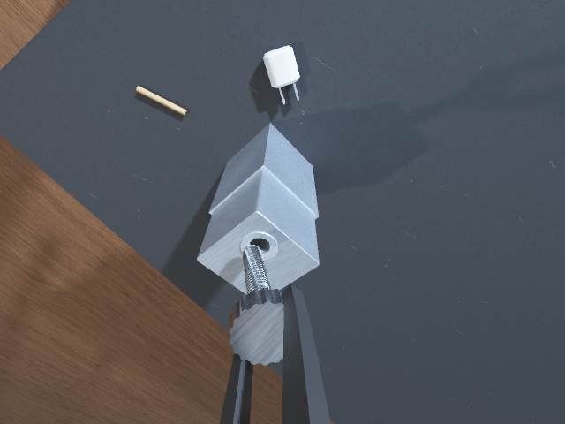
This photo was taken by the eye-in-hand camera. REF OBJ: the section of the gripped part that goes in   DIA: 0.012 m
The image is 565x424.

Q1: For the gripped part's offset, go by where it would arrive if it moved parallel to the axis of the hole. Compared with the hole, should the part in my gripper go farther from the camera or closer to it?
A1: It should go farther from the camera.

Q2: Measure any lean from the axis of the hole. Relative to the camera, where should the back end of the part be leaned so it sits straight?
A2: Away from the camera

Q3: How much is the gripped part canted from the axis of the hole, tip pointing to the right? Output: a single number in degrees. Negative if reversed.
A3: -8

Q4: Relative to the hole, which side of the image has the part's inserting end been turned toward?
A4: Left
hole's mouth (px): (259, 247)
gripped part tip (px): (252, 253)
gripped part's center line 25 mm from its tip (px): (255, 273)
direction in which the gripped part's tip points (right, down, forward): [-0.17, -0.29, 0.94]
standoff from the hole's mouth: 10 mm
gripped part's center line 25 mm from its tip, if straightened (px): (247, 285)
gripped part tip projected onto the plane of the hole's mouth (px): (253, 242)
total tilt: 21°
